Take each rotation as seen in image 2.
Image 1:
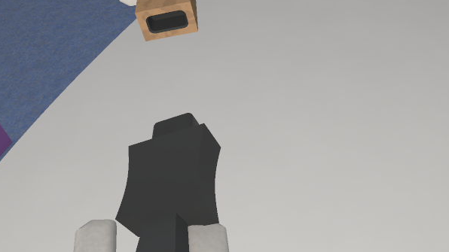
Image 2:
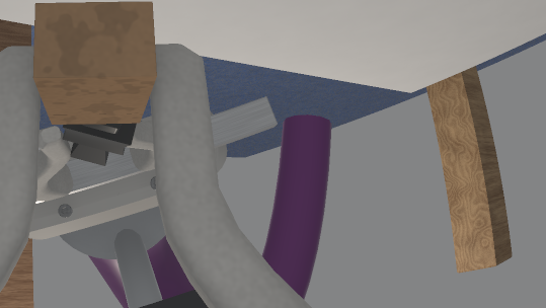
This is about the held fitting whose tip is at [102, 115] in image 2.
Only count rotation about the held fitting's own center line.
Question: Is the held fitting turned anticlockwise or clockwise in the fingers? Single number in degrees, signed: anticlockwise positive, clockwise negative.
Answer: -31
